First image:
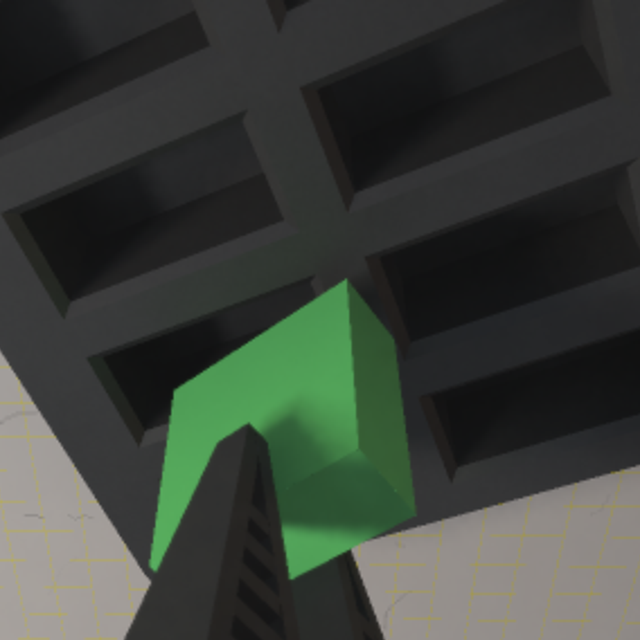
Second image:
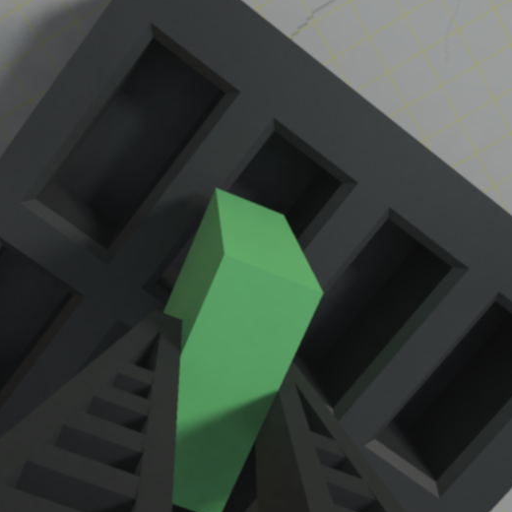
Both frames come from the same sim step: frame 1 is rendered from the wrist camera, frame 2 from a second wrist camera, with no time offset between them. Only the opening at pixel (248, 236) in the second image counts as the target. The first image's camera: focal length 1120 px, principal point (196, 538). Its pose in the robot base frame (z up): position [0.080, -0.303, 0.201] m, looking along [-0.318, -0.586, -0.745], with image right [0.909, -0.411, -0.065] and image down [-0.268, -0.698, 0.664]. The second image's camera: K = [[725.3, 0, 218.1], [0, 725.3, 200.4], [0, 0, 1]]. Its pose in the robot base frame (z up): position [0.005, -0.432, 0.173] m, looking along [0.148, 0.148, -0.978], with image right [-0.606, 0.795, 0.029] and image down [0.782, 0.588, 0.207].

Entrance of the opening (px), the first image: (222, 366)
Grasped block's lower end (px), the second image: (213, 284)
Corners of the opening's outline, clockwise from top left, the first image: (100, 362), (310, 287), (345, 370), (144, 437)
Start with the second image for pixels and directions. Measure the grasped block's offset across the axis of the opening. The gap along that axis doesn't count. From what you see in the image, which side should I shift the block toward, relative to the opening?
The right
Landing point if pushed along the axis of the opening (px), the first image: (281, 349)
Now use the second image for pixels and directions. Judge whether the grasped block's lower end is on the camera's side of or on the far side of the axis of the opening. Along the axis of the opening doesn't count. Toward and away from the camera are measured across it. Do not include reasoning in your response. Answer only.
Far side
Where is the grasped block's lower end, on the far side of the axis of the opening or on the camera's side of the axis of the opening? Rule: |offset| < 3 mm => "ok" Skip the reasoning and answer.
Far side
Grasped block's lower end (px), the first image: (281, 365)
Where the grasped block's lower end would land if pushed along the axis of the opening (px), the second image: (213, 276)
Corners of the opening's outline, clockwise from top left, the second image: (275, 131), (344, 184), (223, 335), (154, 286)
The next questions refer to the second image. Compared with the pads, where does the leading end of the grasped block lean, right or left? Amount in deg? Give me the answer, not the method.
Left, 1°
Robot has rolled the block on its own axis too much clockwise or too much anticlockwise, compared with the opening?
anticlockwise
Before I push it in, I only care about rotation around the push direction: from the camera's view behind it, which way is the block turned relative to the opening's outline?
Counterclockwise
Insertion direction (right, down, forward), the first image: [0.07, -0.66, 0.75]
